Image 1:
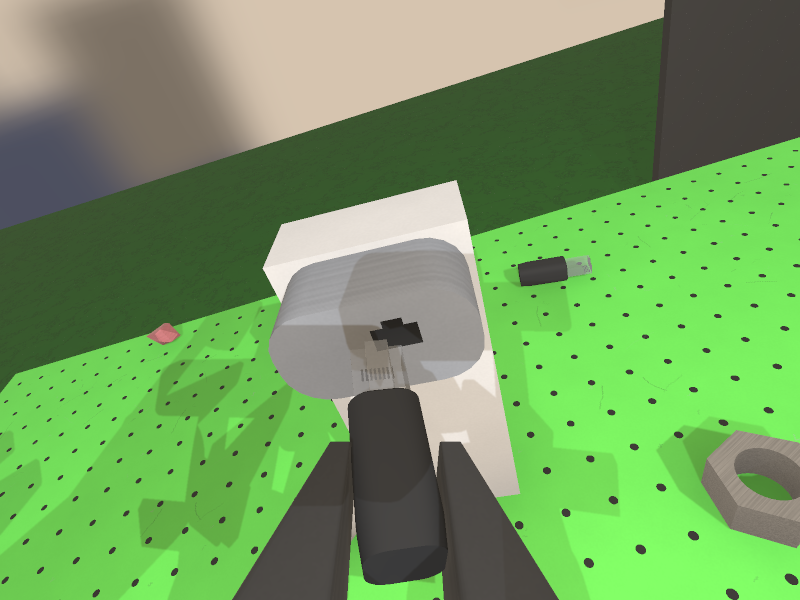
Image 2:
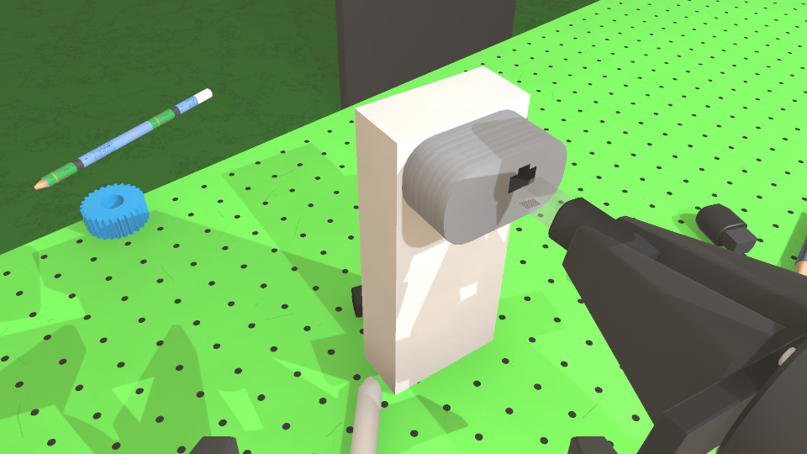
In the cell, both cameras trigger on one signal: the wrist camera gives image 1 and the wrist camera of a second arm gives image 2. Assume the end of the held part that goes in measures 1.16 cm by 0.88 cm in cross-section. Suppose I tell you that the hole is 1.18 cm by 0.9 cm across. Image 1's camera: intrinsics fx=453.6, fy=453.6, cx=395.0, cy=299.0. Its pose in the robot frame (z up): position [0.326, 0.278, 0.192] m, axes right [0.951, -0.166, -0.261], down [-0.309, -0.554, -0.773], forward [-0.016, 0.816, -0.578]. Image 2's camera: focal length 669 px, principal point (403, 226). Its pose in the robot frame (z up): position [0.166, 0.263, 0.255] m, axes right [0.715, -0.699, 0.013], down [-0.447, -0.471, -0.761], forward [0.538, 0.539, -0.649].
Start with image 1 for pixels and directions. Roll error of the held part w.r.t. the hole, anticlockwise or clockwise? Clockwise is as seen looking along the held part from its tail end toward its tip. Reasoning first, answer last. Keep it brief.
Across its tip, its midline runs from (350, 359) to (401, 354)
Matched to the hole, that would run from (352, 363) to (400, 349)
So it's rolled about 15° clockwise
Answer: Clockwise
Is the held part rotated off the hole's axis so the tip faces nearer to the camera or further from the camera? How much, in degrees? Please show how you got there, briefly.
If it were straight, the held part would be seen about 44° from end-on
It's seen about 47° from end-on
Its tail end leans 47 - 44 = 3° further from the camera, so its tip points nearer to the camera
Answer: Nearer, 3°
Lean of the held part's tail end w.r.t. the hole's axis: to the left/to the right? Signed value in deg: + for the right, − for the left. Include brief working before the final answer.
Tip at (376, 356)
30 mm back along its center line: (393, 478)
If it were straight, that would be at (370, 475)
The difference has a component of 23.1 px to the right
At about 5.63 px/mm, that's 23.1 / 5.63 = 4.1 mm
Its tail end leans asin(4.1 / 30) = 8° that way, so its tip points to the left
Answer: 8
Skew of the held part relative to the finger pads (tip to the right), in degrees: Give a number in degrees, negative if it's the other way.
-8
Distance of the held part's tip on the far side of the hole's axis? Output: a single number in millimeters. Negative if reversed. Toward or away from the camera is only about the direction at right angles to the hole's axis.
-0.4
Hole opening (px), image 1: (396, 336)
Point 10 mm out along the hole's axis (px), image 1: (396, 366)
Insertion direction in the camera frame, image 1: [0.00, -0.60, 0.80]
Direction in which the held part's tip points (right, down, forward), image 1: [-0.14, -0.63, 0.77]
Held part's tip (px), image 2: (528, 191)
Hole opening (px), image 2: (522, 179)
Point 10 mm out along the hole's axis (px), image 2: (543, 195)
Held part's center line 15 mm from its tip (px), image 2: (564, 216)
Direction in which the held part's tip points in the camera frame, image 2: [-0.66, -0.55, 0.51]
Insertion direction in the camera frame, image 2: [-0.57, -0.54, 0.62]
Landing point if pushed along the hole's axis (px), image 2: (513, 180)
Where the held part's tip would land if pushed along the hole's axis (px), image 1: (377, 335)
